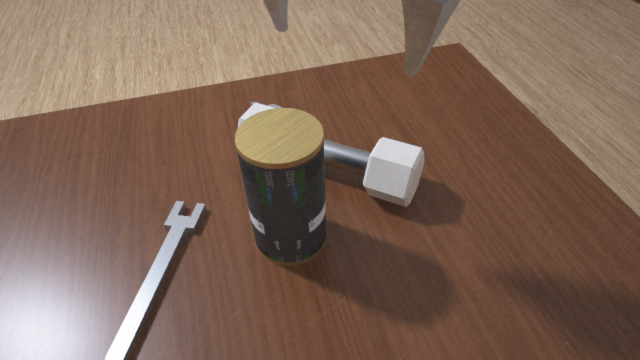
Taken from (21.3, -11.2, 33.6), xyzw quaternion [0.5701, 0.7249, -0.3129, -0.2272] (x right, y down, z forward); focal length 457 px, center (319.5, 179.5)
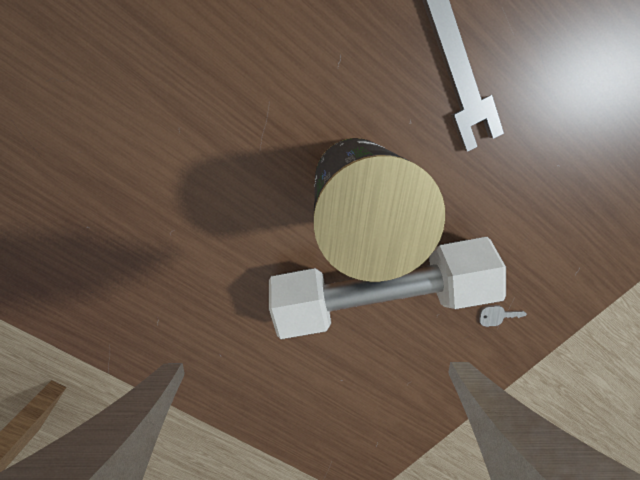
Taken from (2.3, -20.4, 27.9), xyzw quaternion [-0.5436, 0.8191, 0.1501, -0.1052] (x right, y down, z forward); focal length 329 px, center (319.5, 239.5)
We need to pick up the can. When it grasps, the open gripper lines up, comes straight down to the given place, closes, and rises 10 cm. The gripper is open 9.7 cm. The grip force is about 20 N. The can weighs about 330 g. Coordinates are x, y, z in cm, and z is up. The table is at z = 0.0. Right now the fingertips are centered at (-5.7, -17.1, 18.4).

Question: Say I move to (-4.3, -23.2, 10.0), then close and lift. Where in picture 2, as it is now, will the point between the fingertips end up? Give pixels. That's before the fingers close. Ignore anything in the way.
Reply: (407, 207)

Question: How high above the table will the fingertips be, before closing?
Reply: 10.0 cm

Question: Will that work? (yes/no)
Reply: no

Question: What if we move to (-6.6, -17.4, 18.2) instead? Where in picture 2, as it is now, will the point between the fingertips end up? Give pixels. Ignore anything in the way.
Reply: (333, 377)

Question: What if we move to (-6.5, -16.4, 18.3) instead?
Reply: (309, 385)

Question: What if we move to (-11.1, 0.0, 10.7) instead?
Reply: (124, 419)

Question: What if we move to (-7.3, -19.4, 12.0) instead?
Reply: (366, 292)
